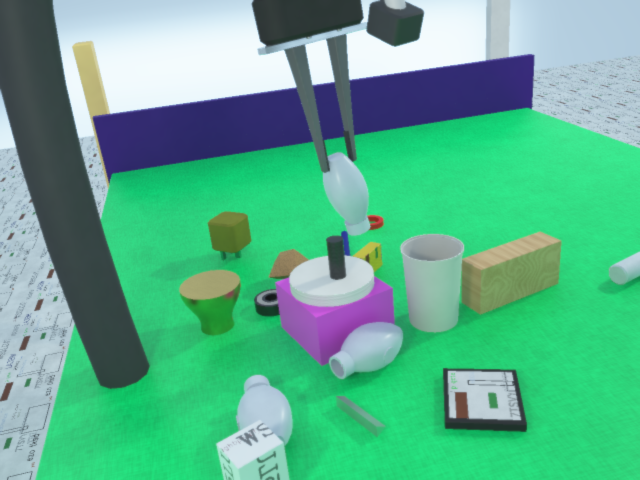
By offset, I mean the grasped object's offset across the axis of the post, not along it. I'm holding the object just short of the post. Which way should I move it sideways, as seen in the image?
Left.

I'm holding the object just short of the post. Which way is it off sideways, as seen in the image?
Right.

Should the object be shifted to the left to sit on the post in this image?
Yes

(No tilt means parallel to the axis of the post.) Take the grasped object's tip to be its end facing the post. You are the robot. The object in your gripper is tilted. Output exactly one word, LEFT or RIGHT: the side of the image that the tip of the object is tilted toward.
RIGHT

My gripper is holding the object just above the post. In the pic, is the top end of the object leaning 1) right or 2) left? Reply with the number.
2
